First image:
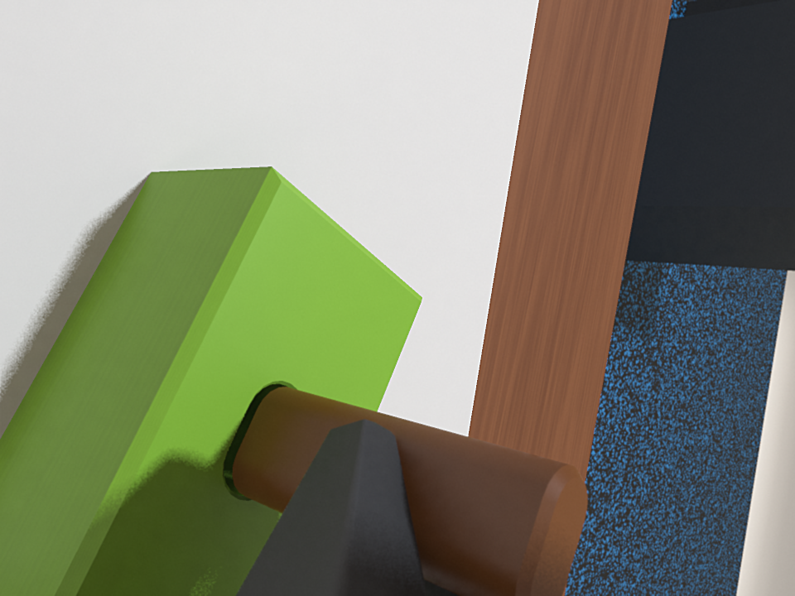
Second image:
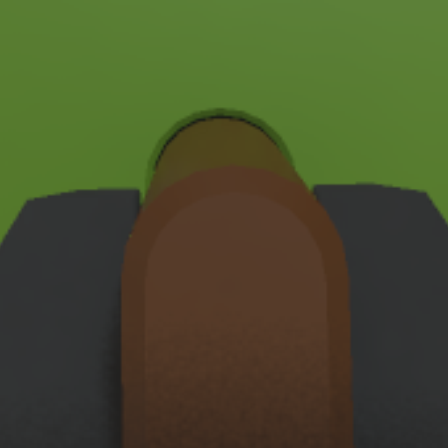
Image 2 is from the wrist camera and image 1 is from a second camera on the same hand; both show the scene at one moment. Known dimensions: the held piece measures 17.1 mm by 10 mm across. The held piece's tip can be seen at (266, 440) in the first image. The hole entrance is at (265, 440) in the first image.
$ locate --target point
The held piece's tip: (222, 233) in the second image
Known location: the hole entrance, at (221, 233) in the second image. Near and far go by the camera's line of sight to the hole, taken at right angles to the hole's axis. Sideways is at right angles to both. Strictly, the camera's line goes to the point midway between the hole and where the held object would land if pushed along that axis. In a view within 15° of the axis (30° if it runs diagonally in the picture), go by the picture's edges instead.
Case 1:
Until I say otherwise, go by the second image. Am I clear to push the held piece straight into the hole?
Yes. It's lined up and straight, so push it straight in.
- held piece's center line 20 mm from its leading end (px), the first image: (360, 474)
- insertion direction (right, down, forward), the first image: [-0.74, -0.09, 0.66]
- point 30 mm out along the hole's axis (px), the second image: (227, 299)
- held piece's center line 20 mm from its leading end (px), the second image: (226, 271)
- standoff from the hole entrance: 0.2 mm
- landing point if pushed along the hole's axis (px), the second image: (222, 233)
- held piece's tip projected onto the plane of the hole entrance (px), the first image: (265, 439)
